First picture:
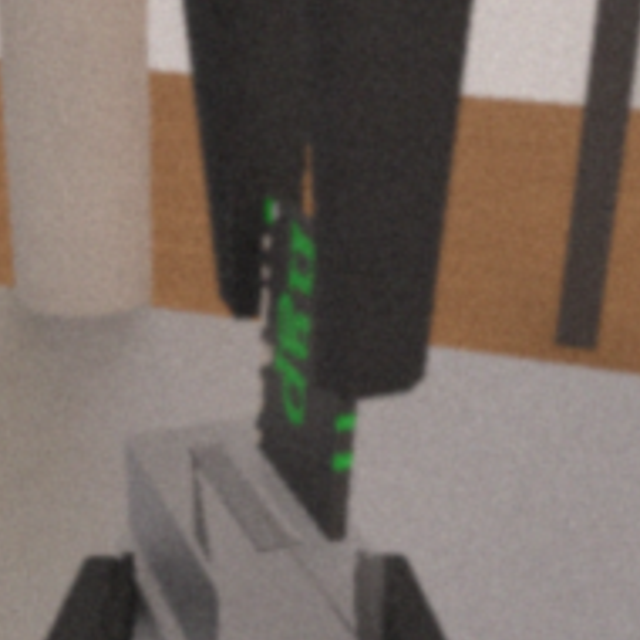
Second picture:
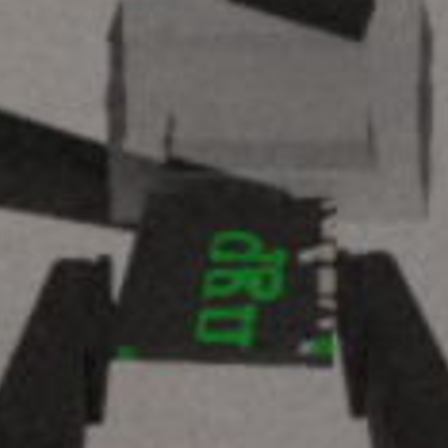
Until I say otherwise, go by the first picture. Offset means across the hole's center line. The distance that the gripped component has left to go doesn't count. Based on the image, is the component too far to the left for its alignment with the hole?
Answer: No

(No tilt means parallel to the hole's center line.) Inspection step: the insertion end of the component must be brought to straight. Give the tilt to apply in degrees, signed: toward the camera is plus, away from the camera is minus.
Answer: 2°

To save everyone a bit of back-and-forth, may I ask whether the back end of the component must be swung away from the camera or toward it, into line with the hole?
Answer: Away

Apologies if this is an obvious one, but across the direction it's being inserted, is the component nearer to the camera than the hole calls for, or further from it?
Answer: nearer

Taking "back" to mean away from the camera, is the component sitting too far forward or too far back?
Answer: too far forward

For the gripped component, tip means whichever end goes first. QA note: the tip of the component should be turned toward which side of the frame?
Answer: Right

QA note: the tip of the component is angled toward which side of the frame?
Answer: Left
